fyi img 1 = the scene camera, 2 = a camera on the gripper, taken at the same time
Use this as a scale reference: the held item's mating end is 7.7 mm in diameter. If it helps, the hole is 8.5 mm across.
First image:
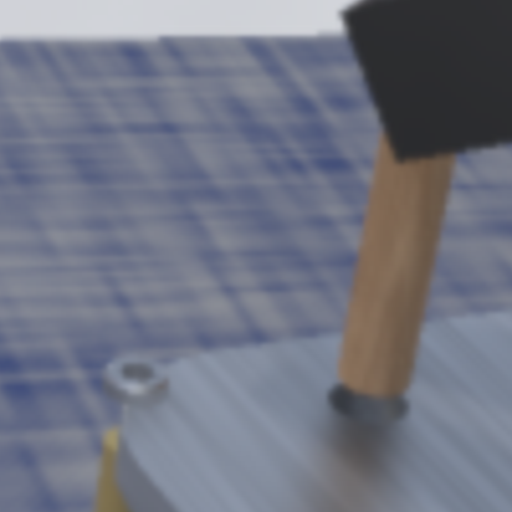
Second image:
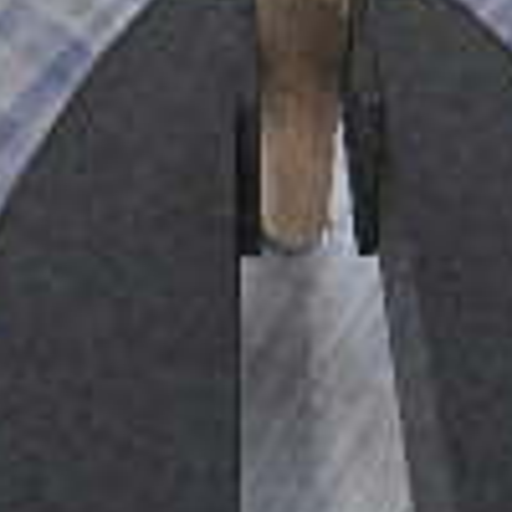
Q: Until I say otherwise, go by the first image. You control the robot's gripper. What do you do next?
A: It's lined up and straight, so push it straight in.
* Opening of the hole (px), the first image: (368, 402)
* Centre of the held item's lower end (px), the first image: (373, 377)
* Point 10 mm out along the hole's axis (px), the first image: (384, 317)
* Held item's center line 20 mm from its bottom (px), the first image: (407, 203)
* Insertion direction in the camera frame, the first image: [-0.11, 0.85, 0.51]
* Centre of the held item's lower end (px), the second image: (295, 213)
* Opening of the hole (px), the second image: (294, 222)
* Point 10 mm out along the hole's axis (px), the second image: (295, 188)
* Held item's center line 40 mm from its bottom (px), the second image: (301, 42)
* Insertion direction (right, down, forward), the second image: [0.01, 0.47, 0.88]
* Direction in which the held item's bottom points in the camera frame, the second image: [0.01, 0.47, 0.88]
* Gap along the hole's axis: 0.0030 m
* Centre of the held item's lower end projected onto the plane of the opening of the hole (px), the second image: (294, 223)
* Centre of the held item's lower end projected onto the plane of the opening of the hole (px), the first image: (369, 402)
